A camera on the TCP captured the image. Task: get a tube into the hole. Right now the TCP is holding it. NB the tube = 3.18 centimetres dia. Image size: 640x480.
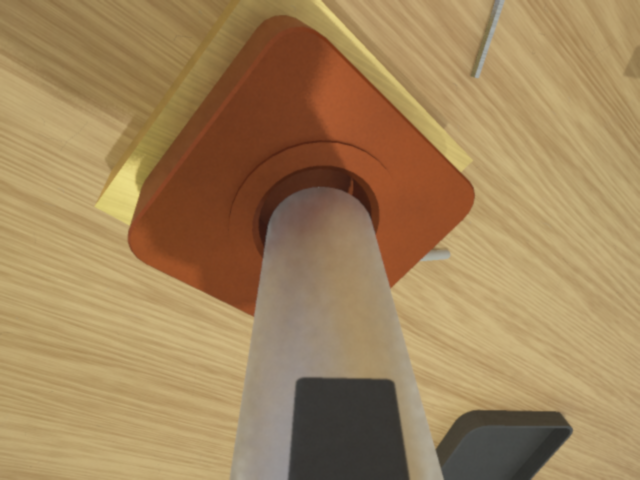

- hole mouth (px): [317, 226]
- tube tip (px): [320, 235]
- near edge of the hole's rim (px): [297, 177]
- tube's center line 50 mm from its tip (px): [327, 359]
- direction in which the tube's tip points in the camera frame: [-0.03, -0.51, 0.86]
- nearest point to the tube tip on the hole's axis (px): [320, 233]
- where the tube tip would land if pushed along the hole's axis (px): [317, 228]
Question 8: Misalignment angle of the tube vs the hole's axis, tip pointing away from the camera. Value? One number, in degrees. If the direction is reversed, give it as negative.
5
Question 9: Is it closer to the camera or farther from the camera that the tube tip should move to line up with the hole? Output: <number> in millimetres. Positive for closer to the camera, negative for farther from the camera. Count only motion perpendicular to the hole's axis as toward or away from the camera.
0.8
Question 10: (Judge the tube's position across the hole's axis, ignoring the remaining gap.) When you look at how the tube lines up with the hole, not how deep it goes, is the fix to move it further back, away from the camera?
No
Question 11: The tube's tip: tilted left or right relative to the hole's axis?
right
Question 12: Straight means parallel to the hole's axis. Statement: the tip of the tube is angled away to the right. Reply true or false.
true
